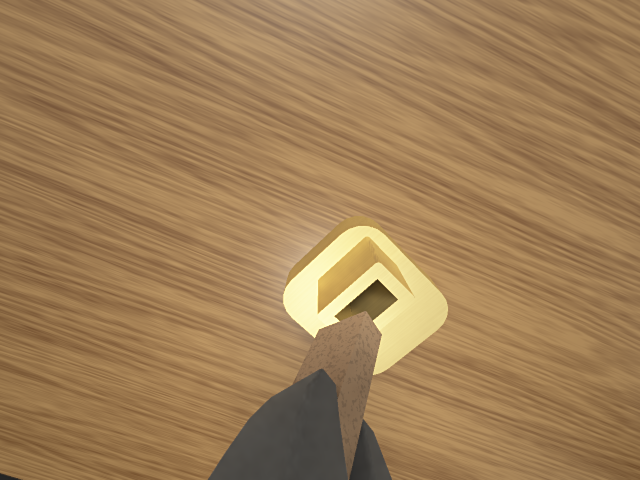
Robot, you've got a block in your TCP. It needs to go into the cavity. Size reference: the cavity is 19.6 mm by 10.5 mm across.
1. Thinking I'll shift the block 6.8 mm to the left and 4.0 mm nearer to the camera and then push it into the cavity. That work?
No. That move goes the wrong way. Tilt the block's back end 18° to the right and 4° nearer to the camera, pivoting on its tip. Turn it 10° anticlockwise, as seen from its back end. Move the block 6.8 mm to the right and 4.0 mm nearer to the camera. Then push it straight in.
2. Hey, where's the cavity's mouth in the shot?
x=366, y=307
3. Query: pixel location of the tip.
x=349, y=331
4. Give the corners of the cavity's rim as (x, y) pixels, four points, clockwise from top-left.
x=334, y=316, x=377, y=278, x=398, y=299, x=355, y=335
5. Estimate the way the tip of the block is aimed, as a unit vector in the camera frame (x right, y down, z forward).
[0.30, -0.40, 0.87]
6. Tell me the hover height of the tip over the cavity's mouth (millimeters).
6.0 mm
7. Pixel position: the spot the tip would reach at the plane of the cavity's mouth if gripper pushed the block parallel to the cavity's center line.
x=348, y=321
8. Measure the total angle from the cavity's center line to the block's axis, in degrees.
19°
